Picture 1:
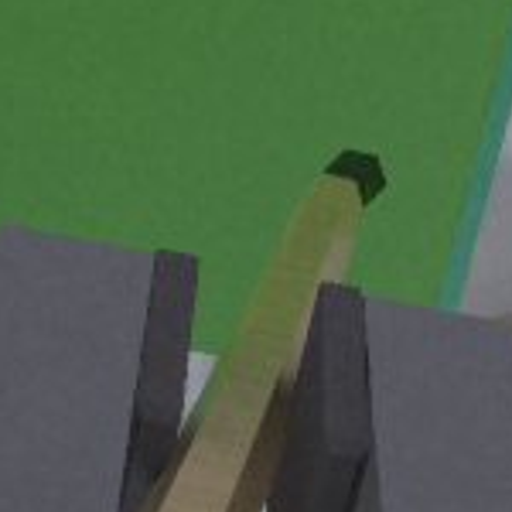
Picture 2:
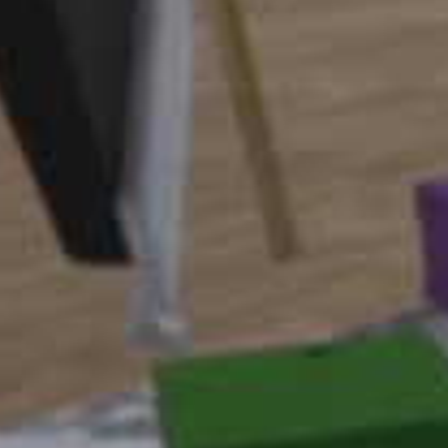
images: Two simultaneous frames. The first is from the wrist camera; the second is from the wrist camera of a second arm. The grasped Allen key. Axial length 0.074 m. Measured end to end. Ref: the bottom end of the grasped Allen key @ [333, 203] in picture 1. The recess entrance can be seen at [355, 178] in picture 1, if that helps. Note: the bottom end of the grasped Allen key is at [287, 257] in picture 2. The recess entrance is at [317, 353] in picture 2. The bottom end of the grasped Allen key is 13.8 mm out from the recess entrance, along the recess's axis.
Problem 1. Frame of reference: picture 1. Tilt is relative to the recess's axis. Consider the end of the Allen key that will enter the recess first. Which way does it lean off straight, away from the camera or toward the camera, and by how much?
Away from the camera, 10°
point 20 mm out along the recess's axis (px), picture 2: [301, 205]
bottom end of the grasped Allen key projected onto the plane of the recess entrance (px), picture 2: [298, 360]
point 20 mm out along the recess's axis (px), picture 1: [354, 284]

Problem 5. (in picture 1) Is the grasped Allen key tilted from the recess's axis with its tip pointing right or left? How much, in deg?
right, 4 degrees

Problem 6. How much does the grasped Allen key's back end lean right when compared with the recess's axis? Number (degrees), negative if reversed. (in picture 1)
-4
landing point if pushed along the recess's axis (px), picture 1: [335, 137]
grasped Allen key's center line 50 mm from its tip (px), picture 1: [240, 420]

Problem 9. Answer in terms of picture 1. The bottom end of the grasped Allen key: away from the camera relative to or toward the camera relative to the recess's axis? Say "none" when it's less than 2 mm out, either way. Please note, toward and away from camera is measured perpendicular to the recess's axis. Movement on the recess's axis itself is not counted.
toward
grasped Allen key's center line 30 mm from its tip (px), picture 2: [227, 28]

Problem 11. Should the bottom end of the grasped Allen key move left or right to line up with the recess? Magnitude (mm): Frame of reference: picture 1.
right, 1.5 mm

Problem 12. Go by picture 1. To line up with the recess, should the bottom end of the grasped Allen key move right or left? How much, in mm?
right, 1.5 mm

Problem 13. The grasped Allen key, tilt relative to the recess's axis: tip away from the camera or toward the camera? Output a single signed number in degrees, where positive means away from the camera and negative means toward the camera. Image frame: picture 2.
7

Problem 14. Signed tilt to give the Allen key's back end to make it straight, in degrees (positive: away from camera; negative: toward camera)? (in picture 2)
+7°

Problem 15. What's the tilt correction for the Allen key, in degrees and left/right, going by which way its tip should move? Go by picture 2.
8° left

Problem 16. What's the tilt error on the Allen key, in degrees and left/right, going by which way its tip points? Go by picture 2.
8° right
